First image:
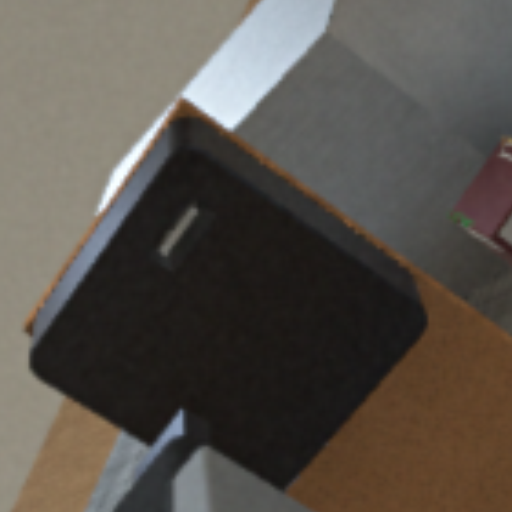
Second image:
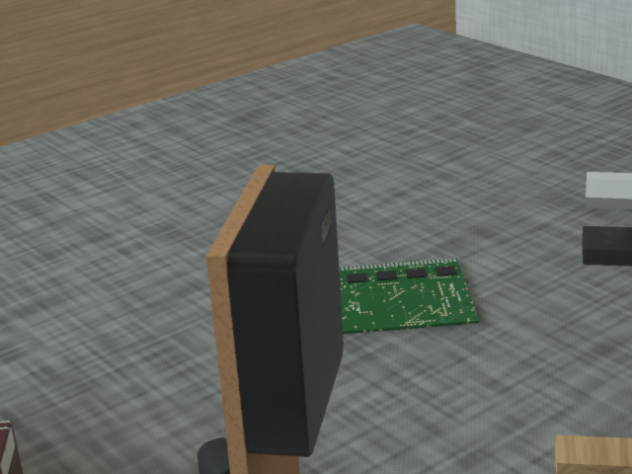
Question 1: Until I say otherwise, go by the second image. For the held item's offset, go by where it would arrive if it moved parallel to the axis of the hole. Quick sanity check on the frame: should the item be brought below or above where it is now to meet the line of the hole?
Above
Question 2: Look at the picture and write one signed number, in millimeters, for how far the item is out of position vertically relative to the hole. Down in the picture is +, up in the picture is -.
+3.1 mm
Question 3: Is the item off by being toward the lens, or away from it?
Toward the lens, 4.4 mm.
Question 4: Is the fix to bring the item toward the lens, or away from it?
Away from the lens, 4.4 mm.
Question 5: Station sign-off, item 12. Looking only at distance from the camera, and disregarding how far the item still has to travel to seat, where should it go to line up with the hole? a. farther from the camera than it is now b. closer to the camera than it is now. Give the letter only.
a
